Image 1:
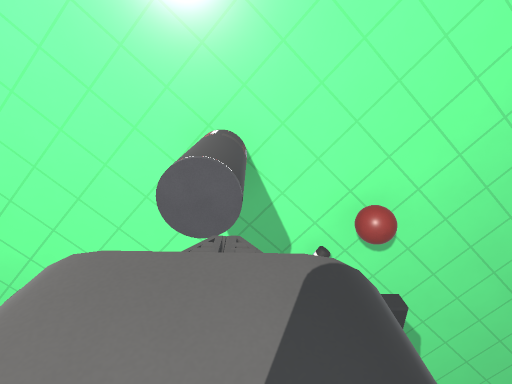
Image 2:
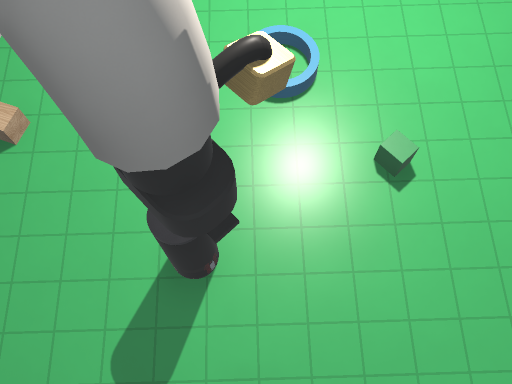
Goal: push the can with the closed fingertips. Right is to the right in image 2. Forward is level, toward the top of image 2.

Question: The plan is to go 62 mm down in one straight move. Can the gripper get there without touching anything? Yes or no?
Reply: No
